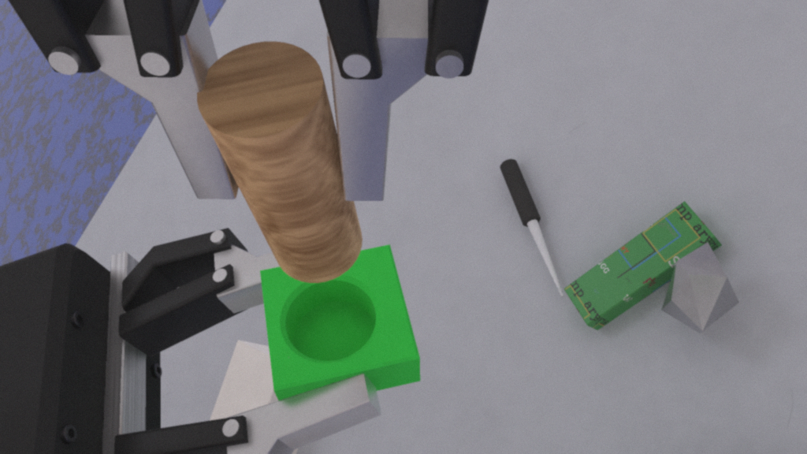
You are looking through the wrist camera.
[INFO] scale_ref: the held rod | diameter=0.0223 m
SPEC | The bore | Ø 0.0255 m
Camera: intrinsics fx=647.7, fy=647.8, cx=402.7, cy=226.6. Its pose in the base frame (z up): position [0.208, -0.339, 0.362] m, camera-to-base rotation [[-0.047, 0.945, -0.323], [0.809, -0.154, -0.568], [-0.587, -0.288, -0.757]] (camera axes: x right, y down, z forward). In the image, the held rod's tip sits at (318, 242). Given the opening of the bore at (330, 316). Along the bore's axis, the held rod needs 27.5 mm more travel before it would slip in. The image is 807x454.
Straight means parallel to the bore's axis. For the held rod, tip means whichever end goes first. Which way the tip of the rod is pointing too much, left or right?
It points too much to the right.
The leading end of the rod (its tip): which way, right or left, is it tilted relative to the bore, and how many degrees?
Right, 4°
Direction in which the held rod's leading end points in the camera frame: [0.07, 0.50, 0.86]
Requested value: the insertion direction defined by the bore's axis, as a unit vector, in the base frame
[0.30, -0.53, -0.79]
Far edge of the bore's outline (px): (321, 279)
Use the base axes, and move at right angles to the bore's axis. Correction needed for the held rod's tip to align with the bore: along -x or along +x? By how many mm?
+x, 5.8 mm
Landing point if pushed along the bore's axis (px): (330, 297)
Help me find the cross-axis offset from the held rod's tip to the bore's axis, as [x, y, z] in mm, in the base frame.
[5.8, 1.6, 1.1]
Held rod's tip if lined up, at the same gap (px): (317, 262)
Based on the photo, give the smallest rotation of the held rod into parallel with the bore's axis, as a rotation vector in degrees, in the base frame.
[-2, -6, 3]
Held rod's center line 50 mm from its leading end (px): (269, 112)
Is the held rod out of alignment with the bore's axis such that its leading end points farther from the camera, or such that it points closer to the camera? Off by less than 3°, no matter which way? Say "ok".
Farther
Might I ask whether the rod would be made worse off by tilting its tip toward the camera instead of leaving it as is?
No
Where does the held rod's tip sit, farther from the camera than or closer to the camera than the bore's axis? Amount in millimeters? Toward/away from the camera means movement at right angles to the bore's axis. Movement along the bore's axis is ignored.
Farther, 6.0 mm
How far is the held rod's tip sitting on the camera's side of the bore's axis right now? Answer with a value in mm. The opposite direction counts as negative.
-6.0
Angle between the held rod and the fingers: 10°
